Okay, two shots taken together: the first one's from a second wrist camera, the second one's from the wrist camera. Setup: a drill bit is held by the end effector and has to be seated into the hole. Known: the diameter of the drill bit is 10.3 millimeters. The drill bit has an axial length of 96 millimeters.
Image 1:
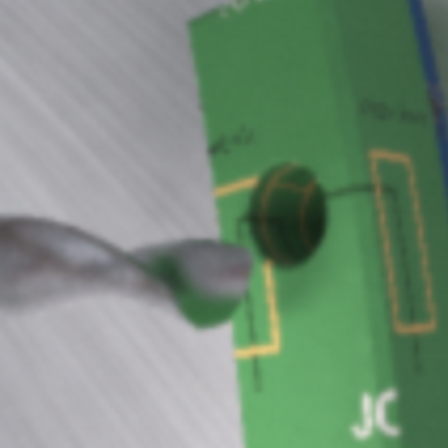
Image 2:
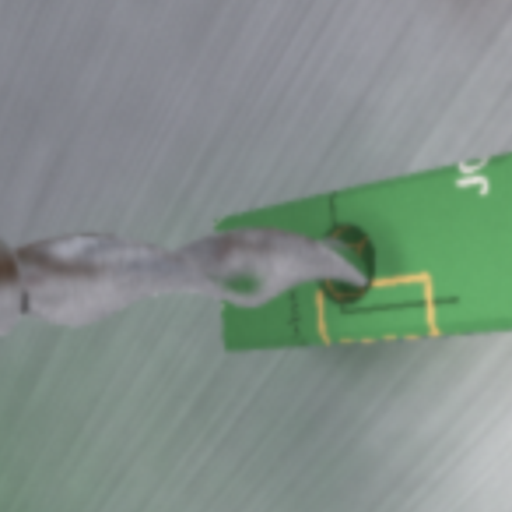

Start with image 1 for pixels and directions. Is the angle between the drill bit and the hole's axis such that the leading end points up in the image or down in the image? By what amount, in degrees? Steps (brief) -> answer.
Leading end at (231, 288)
30 mm back along its center line: (18, 267)
If it were straight, that would be at (30, 291)
The difference has a component of 23.9 px up in the image
At about 10.28 px/mm, that's 23.9 / 10.28 = 2.3 mm
Its rear end leans asin(2.3 / 30) = 4° that way, so its leading end points down in the image
Answer: Down, 4°
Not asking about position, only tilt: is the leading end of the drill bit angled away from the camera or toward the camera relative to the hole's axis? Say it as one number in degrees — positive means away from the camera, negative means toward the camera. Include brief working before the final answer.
If it were straight, the drill bit would be seen about 40° from end-on
It's seen about 45° from end-on
Its rear end leans 45 - 40 = 5° away from the camera, so its leading end points toward the camera
Answer: -5
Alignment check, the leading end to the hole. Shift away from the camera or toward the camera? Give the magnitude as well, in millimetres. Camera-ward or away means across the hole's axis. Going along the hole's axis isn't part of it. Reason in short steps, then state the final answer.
Image 1: leading end at (231, 288), hole at (283, 214)
Image 2: leading end at (344, 261), hole at (341, 264)
Let g be the gap along the axis, d the offset away from image 1's camera, and s the offset downward in image 1
s ≈ 8.8 mm
In image 1 it looks 5.6 mm out along the axis: 0.61 g + 0.79 d - 0.04 s = 5.6
In image 2 it looks -0.4 mm across the axis (down is positive): 1.0 d + 0.03 s = -0.4
Solving: g = 10.6 mm, d = -0.7 mm
Answer: Away, 0.7 mm
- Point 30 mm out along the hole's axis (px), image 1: (107, 204)
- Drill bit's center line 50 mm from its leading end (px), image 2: (31, 283)
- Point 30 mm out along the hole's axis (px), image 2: (204, 257)
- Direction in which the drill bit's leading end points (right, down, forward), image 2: [0.87, -0.12, 0.49]
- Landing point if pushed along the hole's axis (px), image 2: (386, 264)
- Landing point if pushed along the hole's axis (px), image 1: (286, 286)
